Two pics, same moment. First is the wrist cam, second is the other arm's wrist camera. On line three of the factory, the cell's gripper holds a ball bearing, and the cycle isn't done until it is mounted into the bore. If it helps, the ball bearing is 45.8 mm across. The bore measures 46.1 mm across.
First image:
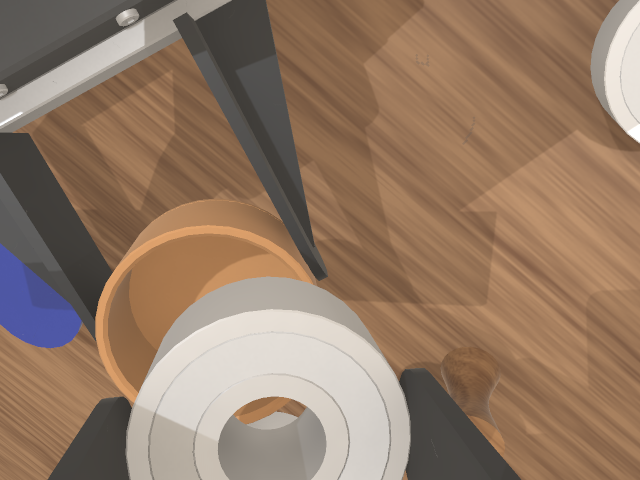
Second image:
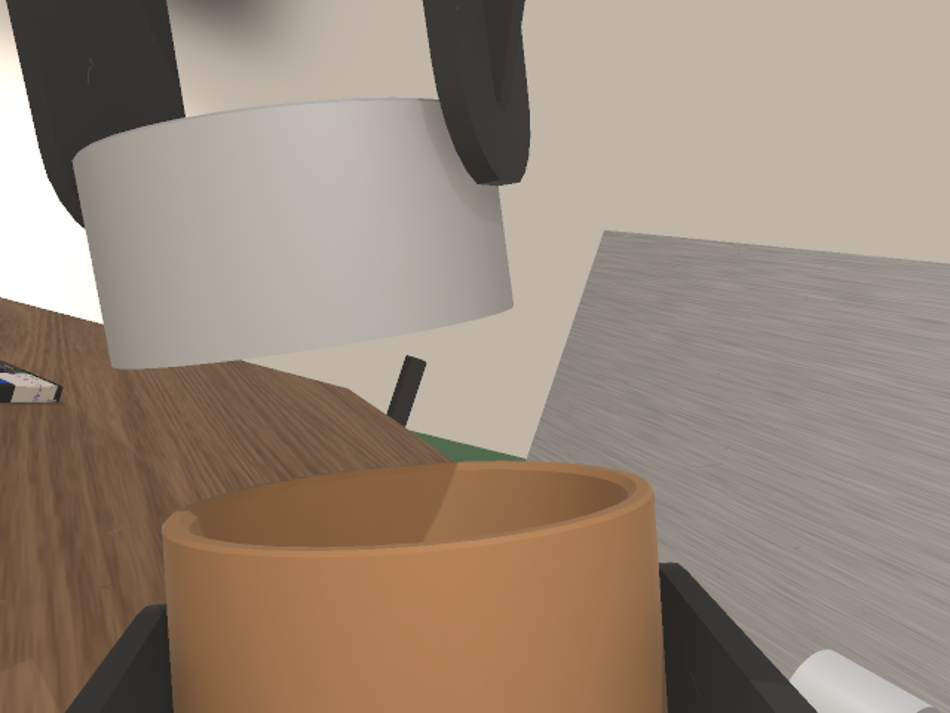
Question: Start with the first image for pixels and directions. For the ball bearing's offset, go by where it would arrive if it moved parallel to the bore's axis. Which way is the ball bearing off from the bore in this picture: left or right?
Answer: right

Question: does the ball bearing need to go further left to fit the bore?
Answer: yes

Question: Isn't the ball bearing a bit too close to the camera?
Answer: No

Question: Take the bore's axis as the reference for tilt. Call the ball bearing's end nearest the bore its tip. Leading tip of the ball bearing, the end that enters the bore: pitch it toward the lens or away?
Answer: Toward the lens

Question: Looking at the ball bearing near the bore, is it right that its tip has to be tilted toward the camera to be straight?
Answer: Yes

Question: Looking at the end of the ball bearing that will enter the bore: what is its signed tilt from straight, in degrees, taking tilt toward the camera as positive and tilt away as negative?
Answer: -8°
